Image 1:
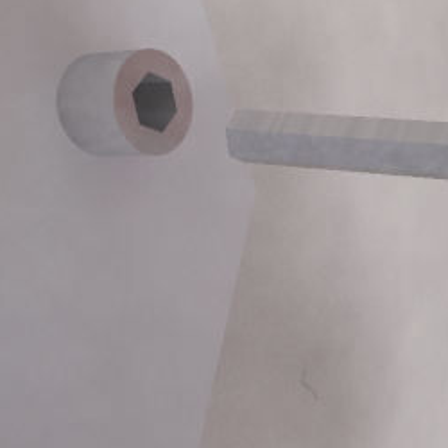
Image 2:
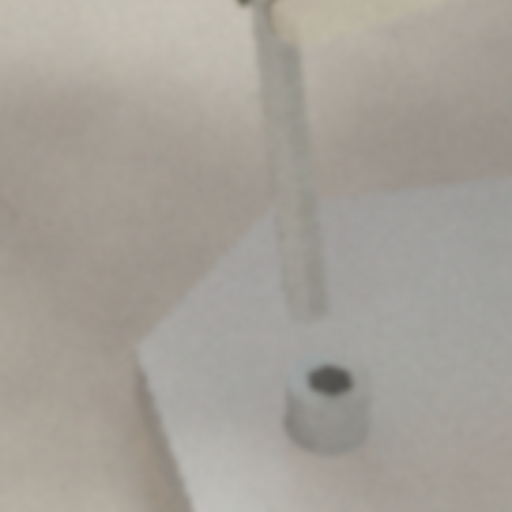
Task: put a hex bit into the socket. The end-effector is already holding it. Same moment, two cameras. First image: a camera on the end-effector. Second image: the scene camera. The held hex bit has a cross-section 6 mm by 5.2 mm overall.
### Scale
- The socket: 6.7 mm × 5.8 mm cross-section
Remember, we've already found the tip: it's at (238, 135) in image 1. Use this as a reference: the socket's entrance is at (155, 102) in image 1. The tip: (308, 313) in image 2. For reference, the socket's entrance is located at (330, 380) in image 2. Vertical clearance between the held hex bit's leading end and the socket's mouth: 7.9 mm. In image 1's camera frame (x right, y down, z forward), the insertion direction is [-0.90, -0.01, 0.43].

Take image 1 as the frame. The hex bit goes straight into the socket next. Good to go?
No. Tilt the hex bit's back end 5° up in the image and 9° towards the camera, pivoting on its tip. Move the hex bit 3.8 mm up in the image and 3.6 mm towards the camera. Then push it straight in.
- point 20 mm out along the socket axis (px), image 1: (313, 95)
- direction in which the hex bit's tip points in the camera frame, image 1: [-0.96, -0.08, 0.28]
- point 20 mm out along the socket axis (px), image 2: (338, 261)
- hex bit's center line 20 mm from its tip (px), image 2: (293, 183)
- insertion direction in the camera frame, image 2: [-0.07, 0.72, 0.69]
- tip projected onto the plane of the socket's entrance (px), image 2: (305, 359)
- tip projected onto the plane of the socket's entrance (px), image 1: (181, 136)

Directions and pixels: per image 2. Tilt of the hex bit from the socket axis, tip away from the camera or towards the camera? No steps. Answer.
towards

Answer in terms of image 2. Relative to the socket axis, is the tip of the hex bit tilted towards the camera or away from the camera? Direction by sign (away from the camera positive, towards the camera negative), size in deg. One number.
-5
